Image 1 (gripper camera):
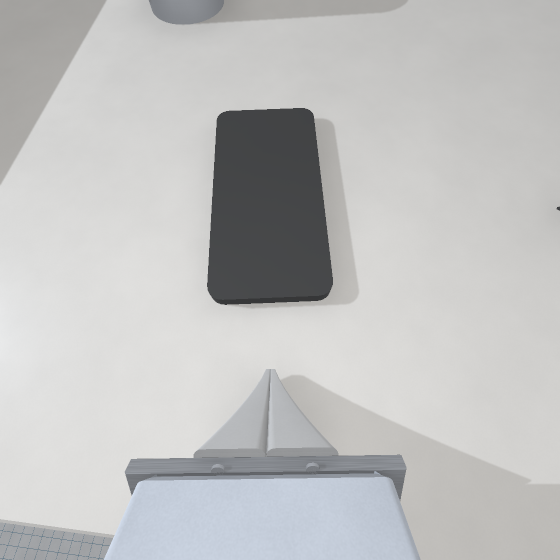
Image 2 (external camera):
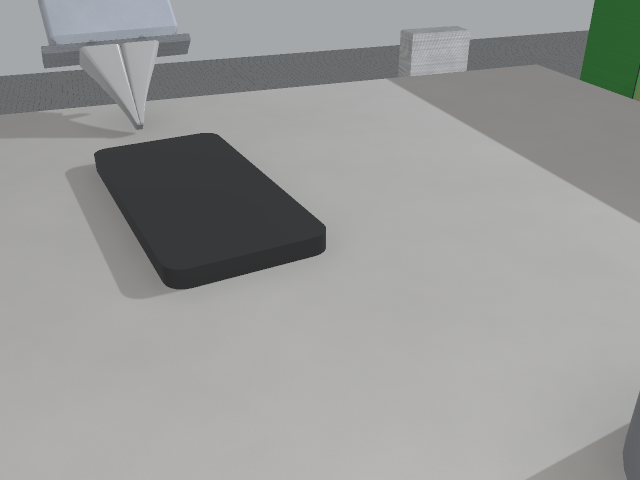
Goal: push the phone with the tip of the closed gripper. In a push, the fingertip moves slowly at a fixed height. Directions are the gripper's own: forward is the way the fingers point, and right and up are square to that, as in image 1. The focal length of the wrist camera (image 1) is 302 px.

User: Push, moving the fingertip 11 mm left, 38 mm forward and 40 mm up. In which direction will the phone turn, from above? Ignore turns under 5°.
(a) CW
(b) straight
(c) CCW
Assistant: b

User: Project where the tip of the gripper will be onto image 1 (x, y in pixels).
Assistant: (253, 284)

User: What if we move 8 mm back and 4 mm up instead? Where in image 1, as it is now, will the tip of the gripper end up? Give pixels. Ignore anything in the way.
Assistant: (270, 377)

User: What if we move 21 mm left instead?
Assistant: (233, 375)

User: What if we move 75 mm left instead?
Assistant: (137, 376)
